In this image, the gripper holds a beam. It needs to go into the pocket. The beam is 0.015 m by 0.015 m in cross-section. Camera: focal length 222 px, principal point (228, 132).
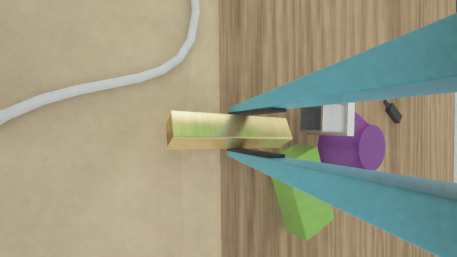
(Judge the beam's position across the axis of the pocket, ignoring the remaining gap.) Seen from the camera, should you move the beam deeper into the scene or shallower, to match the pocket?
Shallower

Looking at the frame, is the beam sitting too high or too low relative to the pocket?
Too low

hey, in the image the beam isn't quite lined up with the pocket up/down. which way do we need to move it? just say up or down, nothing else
up

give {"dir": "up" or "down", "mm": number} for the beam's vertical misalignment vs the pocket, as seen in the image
{"dir": "down", "mm": 11}

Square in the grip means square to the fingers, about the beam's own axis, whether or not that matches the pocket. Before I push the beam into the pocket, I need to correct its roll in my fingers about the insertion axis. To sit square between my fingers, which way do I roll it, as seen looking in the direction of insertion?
Clockwise

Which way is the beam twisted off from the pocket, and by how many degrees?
Counterclockwise, 27°
